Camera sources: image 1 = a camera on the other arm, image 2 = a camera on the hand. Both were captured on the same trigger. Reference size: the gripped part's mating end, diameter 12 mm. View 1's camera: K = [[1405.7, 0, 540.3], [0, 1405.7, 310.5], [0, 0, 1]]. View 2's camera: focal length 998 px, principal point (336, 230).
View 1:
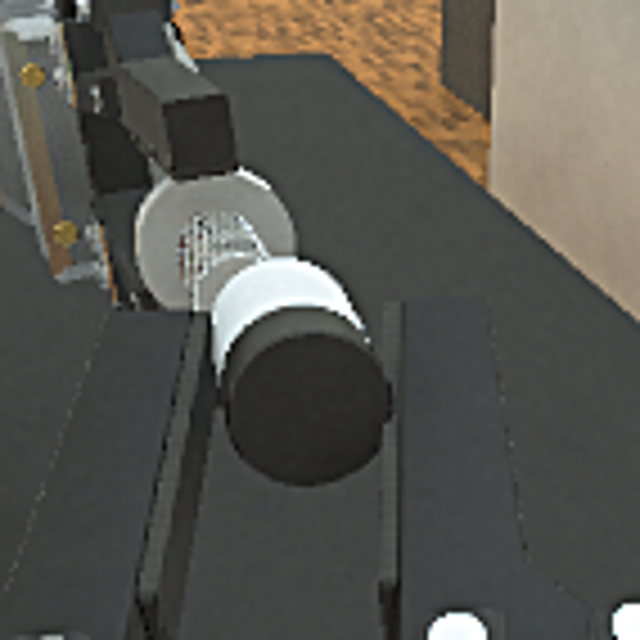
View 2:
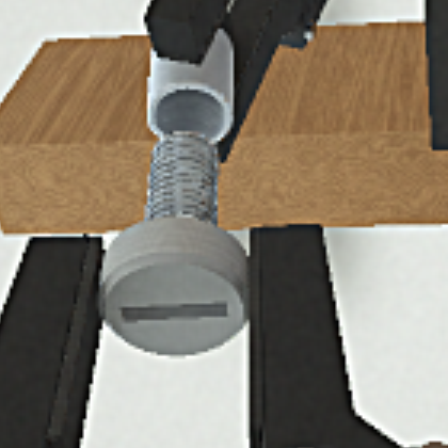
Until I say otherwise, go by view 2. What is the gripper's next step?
Tilt the gripped part's tail end 2 degrees away from the camera, pivoting on its tip. Move the gripped part 3.8 mm away from the camera. Then guide it straight in.
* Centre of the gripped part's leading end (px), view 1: (239, 298)
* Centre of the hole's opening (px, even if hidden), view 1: (281, 325)
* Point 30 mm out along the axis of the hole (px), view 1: (260, 267)
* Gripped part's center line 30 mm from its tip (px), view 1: (216, 246)
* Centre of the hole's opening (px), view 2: (190, 117)
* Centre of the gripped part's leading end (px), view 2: (185, 155)
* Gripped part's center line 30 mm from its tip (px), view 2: (177, 277)
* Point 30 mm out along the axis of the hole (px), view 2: (185, 229)
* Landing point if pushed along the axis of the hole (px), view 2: (188, 101)
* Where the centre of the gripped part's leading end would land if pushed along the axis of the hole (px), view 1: (248, 331)

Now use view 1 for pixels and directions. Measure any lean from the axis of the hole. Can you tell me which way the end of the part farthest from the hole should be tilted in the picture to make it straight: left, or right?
Right

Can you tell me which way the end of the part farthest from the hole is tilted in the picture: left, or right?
Left
